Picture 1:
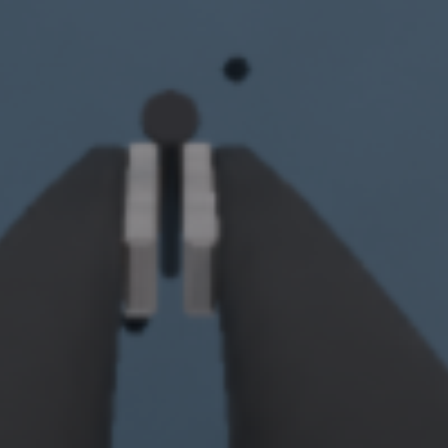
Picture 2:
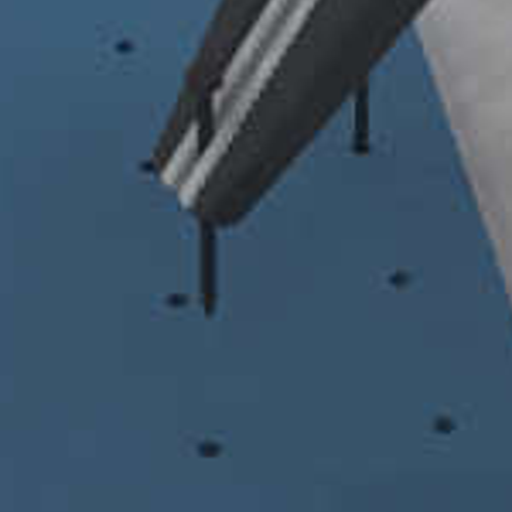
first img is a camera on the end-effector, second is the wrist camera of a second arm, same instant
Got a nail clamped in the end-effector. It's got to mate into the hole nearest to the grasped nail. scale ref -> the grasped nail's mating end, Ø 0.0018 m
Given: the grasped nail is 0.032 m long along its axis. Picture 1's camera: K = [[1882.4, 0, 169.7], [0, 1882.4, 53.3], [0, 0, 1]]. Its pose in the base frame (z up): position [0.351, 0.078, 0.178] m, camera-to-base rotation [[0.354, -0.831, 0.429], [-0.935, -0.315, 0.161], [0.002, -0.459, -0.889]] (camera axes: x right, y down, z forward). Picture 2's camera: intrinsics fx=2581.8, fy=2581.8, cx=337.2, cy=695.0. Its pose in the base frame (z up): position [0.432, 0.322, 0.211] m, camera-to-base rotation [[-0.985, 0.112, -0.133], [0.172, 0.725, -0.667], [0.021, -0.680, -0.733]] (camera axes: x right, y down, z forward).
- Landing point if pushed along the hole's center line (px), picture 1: (169, 340)
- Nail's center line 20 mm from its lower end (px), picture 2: (206, 170)
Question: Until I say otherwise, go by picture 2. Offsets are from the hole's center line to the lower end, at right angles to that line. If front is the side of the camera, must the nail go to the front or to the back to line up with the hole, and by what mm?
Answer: To the front, 3.8 mm.
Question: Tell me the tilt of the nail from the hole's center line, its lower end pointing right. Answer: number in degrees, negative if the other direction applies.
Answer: 0
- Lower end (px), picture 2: (209, 319)
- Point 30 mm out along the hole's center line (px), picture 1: (129, 191)
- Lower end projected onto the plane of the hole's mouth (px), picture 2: (211, 427)
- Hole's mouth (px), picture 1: (134, 319)
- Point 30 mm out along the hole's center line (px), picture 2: (205, 237)
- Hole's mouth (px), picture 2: (209, 449)
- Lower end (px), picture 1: (170, 279)
